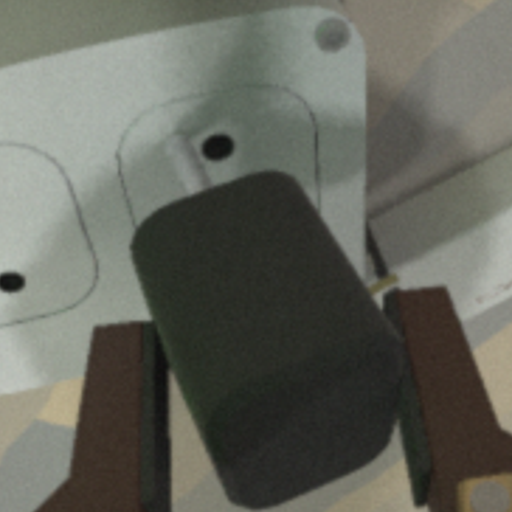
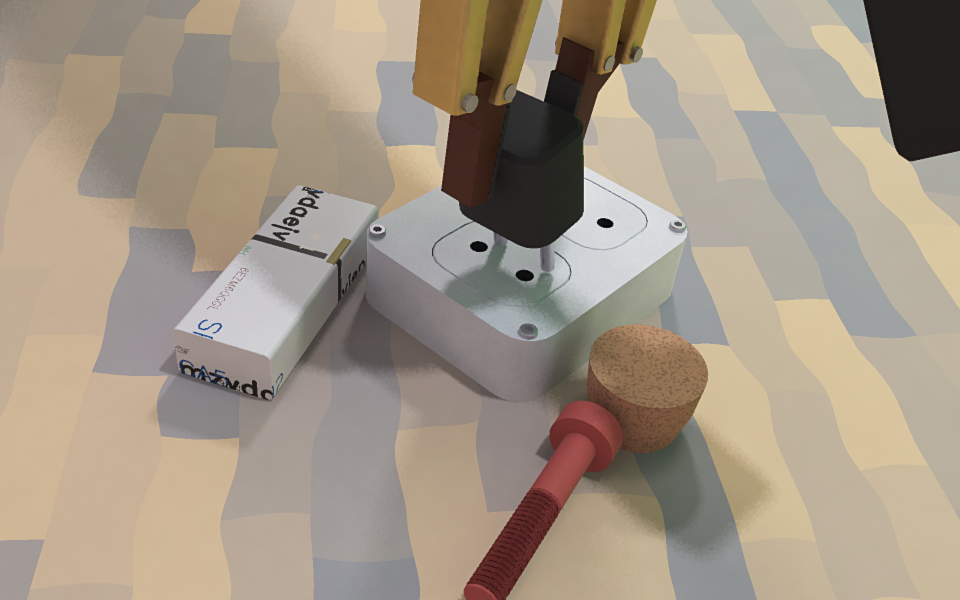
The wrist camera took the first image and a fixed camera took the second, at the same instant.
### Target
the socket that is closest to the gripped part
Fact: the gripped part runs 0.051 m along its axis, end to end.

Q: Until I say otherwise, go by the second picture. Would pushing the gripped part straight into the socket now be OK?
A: Not yet. Tilt the gripped part's back end 9 deg right and 6 deg to the far side, pivoting on its leading end. Shift the gripped part 6.7 mm left and 3.1 mm to the near side. Then slide it straight in.
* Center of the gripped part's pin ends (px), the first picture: (185,187)
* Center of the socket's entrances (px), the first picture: (224,191)
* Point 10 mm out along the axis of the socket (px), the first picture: (235,230)
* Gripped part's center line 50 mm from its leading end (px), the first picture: (312,434)
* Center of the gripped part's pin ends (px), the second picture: (524,255)
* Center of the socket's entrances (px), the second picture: (501,260)
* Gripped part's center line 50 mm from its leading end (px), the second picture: (515,123)
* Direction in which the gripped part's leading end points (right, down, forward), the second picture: [0.08, 0.69, 0.72]
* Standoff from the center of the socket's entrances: 1.1 mm
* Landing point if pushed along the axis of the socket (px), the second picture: (523,257)
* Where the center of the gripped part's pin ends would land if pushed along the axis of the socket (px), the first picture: (184,183)
